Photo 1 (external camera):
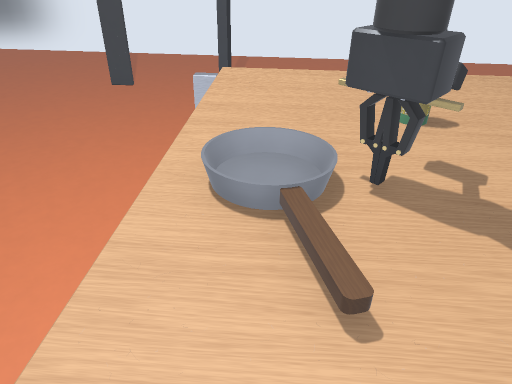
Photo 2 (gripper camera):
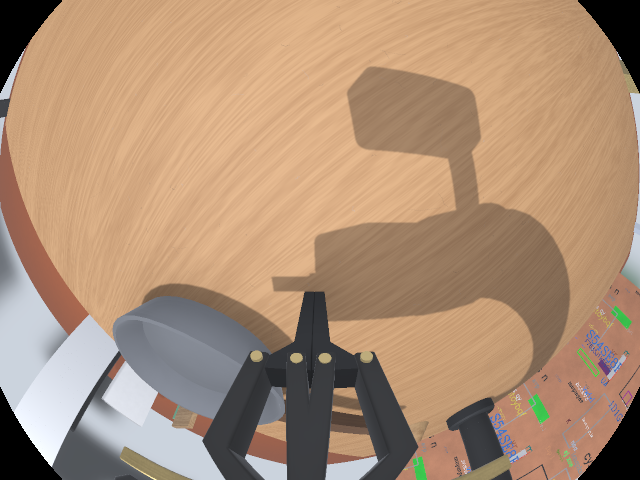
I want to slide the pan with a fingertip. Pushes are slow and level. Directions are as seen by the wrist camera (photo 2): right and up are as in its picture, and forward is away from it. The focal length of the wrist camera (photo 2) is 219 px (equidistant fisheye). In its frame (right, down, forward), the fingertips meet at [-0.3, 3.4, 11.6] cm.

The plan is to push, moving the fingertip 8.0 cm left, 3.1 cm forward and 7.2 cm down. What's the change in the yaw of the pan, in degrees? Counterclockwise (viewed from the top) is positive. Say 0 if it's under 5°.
0

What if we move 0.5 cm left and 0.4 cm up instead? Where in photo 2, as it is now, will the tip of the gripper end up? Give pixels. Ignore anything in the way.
[305, 295]
